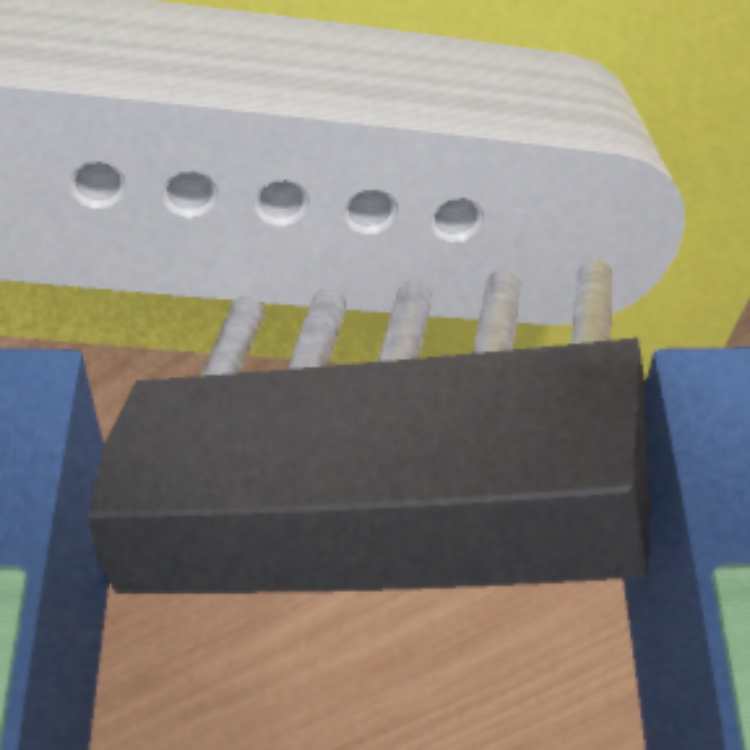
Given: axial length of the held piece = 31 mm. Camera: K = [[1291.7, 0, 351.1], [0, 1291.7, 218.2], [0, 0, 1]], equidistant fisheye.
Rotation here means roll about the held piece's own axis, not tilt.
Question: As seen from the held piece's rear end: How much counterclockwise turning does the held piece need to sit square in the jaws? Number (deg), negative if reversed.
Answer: -15

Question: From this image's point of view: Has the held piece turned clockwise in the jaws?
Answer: No

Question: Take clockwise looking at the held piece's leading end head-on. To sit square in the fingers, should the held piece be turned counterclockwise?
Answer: Yes

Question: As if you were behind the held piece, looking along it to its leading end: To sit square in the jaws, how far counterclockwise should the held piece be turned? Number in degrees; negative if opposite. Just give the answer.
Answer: -15
